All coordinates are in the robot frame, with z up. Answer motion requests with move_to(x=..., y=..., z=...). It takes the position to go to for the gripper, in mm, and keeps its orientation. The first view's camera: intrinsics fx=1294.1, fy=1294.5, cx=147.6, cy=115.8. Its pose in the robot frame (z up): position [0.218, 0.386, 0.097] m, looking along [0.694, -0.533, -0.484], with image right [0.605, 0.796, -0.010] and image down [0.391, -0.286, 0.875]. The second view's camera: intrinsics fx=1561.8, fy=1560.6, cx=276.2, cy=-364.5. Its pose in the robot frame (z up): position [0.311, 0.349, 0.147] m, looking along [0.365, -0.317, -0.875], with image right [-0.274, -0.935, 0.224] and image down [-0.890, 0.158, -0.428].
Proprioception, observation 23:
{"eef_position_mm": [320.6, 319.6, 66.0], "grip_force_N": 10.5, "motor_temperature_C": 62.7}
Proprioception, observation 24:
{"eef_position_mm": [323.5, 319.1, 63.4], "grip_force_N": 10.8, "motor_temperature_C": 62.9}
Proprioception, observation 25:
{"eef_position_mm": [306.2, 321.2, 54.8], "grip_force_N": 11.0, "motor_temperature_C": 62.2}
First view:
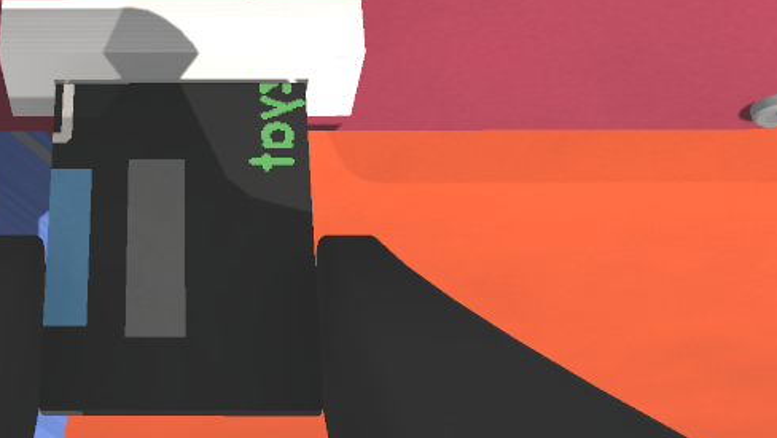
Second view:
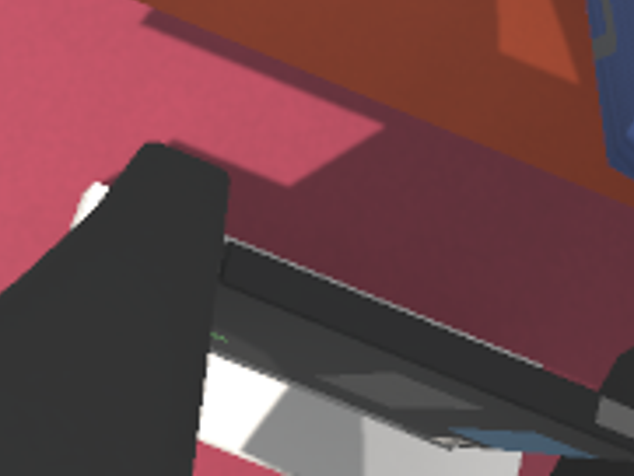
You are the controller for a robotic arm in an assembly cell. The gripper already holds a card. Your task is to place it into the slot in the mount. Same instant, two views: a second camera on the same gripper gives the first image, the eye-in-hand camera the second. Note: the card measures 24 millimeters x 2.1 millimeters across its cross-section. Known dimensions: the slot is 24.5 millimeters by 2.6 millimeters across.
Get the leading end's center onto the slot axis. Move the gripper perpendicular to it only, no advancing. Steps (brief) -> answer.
Now at [306.2, 321.2, 54.8]
Move by [0.0, 0.1, 0.0]
x: 306.2 + 0.0 = 306.2
y: 321.2 + 0.1 = 321.3
z: 54.8 + 0.0 = 54.8
Final answer: move_to(x=306.2, y=321.3, z=54.8)
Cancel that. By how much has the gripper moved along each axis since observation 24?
[-17.3, 2.1, -8.6]
